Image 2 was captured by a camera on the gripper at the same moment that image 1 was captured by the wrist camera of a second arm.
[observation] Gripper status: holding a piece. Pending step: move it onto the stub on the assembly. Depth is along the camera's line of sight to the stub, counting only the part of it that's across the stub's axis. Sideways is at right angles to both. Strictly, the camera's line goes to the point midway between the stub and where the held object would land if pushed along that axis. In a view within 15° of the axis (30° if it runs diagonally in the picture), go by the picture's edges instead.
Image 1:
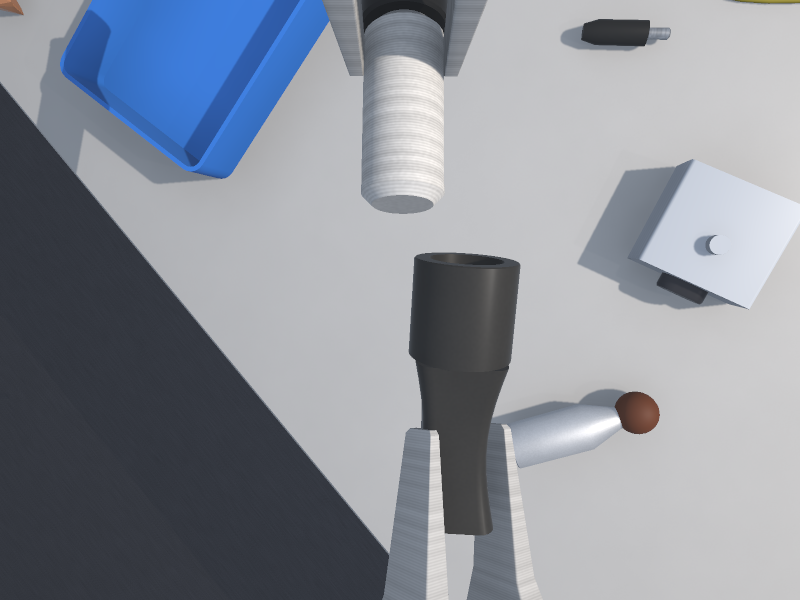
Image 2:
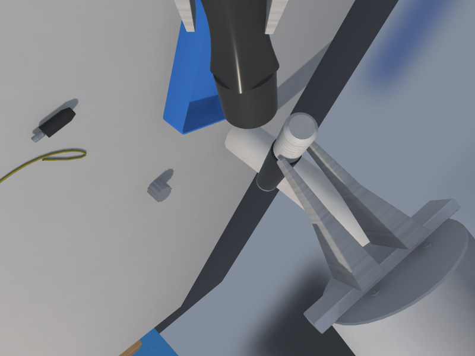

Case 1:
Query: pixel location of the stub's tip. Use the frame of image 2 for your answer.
[302, 127]

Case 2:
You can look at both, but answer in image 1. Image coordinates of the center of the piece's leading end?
[466, 259]

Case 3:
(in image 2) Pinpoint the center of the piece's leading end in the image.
[250, 107]

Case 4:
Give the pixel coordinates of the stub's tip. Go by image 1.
[402, 204]

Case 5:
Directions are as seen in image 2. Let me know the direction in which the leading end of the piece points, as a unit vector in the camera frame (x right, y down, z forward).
[0.14, 0.48, 0.86]

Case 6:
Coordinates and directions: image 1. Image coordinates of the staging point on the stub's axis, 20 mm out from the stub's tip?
[401, 311]

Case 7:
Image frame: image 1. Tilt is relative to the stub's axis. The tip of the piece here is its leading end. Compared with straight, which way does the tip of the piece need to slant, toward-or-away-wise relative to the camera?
Away from the camera

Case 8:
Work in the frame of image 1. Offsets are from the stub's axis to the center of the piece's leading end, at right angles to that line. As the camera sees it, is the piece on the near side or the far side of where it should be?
the far side

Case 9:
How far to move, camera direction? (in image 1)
20.2 mm toward the camera.

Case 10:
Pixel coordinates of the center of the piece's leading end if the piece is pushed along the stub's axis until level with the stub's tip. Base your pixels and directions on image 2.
[249, 113]

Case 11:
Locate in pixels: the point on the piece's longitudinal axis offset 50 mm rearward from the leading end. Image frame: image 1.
[450, 467]

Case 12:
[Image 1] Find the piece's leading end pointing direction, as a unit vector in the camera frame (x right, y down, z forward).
[0.05, -0.98, -0.20]

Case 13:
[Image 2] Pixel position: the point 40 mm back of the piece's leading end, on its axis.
[237, 22]

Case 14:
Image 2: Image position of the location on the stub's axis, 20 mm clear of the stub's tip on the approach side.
[314, 107]

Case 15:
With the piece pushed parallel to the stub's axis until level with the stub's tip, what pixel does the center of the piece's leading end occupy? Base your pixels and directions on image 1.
[466, 231]

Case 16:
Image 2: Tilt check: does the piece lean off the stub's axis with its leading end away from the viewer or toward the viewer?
Toward
